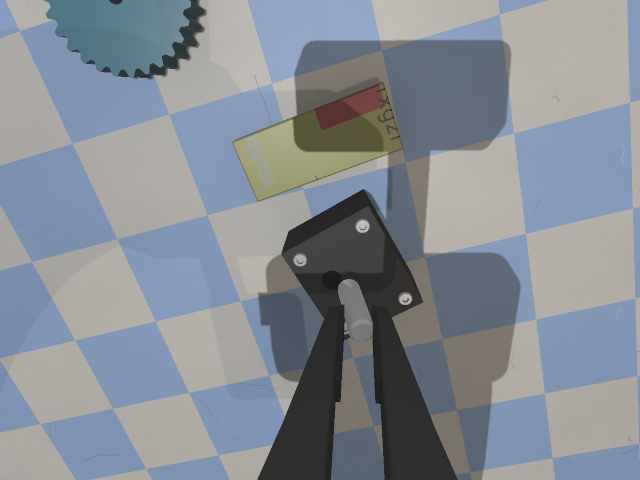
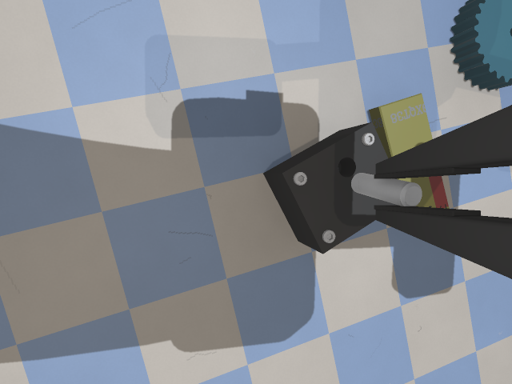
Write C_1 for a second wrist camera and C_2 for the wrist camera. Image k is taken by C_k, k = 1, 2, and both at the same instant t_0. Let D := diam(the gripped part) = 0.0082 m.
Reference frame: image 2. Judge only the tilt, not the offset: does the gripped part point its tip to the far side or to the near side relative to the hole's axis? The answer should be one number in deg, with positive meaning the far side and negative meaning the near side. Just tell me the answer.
0

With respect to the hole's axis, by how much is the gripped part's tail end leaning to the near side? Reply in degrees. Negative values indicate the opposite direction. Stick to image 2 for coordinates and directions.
0

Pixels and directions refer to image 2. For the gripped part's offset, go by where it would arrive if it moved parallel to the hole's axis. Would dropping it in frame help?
No

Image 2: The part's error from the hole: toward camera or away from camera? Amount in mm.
Away from camera, 0.7 mm.

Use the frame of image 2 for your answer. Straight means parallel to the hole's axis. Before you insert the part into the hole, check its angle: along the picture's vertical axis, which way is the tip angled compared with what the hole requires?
Up

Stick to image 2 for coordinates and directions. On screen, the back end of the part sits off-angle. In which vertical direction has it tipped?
Down
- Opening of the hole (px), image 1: (331, 280)
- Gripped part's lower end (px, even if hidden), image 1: (348, 287)
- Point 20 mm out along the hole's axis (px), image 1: (331, 305)
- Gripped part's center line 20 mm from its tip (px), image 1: (356, 314)
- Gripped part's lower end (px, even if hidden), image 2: (359, 182)
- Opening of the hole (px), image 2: (347, 167)
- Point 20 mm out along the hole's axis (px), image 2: (375, 166)
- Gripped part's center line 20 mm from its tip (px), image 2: (391, 190)
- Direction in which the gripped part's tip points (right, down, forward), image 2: [-0.26, -0.16, 0.95]
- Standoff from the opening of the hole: 8.2 mm
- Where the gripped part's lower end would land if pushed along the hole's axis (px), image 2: (348, 182)
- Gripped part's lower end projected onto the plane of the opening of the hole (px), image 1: (347, 278)

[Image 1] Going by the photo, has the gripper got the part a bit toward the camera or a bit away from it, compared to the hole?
A bit toward the camera, 0.7 mm.
